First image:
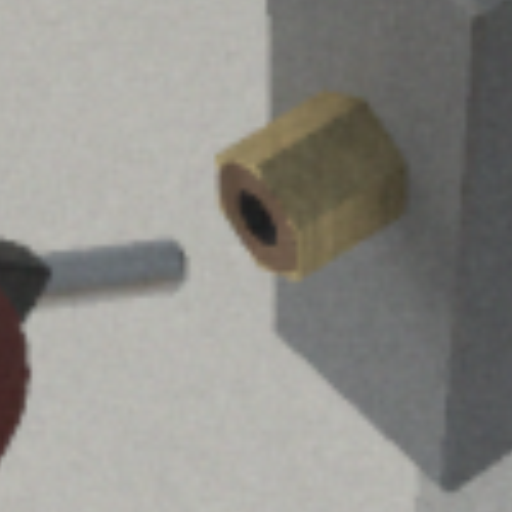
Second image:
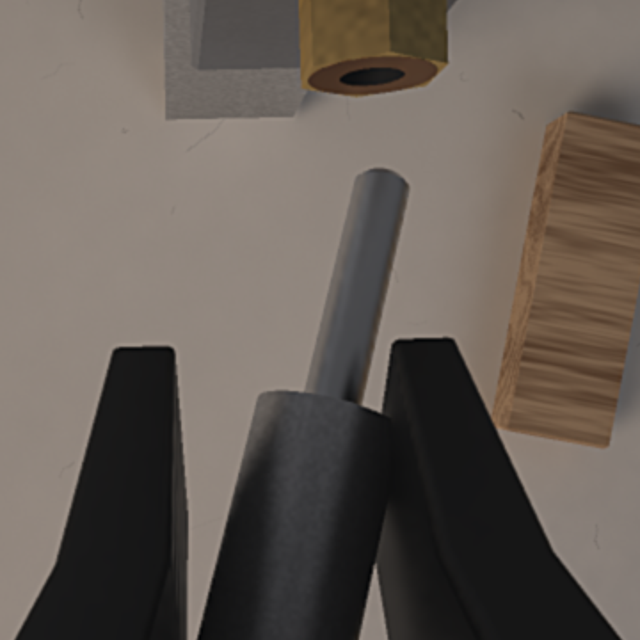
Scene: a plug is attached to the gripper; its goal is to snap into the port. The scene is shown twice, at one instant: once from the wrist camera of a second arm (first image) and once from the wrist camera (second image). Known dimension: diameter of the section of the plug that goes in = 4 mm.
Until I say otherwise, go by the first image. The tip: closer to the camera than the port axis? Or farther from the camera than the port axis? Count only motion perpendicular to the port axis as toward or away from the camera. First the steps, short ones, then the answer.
The first image: tip at (179, 264), port at (257, 218)
The second image: tip at (383, 177), port at (371, 76)
Let g be the gap along the axis, d the offset away from the first image's camera, and s the offset downward in the first image
s ≈ -0.1 mm
In the first image it looks 6.5 mm out along the axis: 0.91 g + 0.41 d = 6.5
In the second image it looks 0.6 mm across the axis (right is positive): -0.75 d + 0.66 s = 0.6
Solving: g = 7.5 mm, d = -0.9 mm
=> closer

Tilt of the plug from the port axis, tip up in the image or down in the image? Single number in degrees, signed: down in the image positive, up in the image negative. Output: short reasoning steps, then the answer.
Tip at (179, 264)
10 mm back along its center line: (49, 280)
If it were straight, that would be at (68, 332)
The difference has a component of 54.0 px up in the image
At about 14.31 px/mm, that's 54.0 / 14.31 = 3.8 mm
Its tail end leans asin(3.8 / 10) = 22° that way, so its tip points down in the image
=> 22
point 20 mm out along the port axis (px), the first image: (38, 353)
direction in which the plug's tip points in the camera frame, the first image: [0.90, -0.17, 0.40]
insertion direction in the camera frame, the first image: [0.77, -0.53, 0.35]
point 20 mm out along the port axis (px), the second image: (379, 350)
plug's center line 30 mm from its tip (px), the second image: (288, 592)
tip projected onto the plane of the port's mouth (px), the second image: (380, 72)
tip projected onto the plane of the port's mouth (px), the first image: (261, 213)
